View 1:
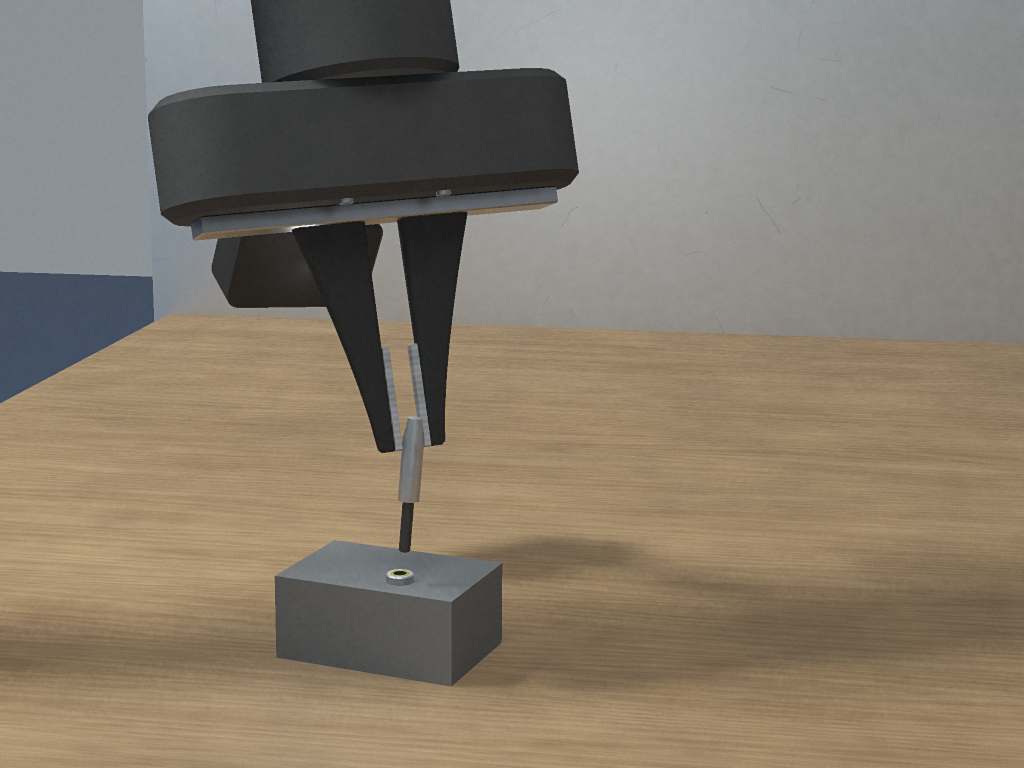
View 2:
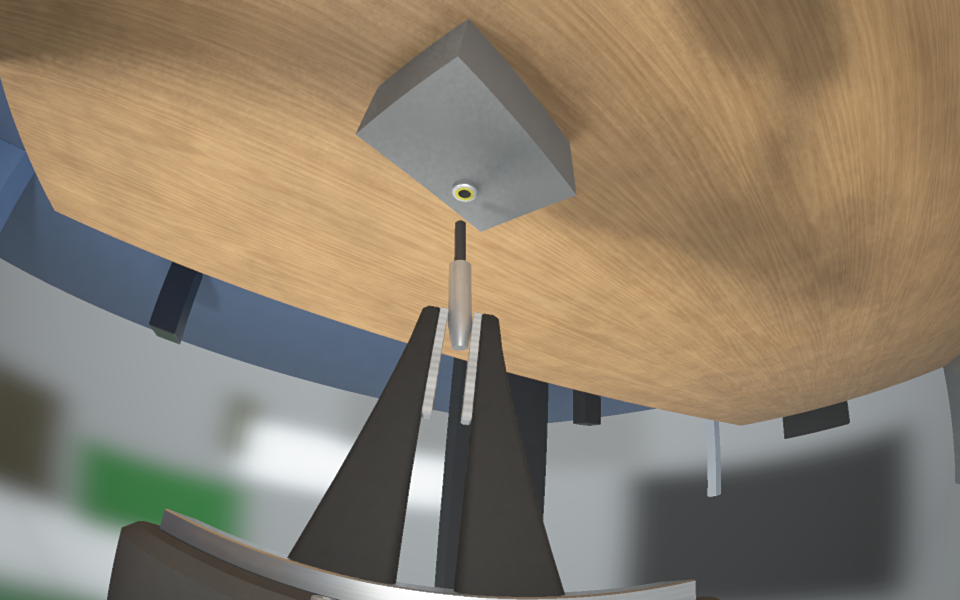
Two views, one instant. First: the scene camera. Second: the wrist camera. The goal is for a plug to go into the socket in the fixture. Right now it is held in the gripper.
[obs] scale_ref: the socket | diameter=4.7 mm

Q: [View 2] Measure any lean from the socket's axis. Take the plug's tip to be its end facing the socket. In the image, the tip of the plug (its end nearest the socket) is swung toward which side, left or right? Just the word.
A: left
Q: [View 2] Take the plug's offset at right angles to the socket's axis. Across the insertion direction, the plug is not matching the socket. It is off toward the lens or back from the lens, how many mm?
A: Back from the lens, 5 mm.
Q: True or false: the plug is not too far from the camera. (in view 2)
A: False
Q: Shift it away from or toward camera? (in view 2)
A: Toward
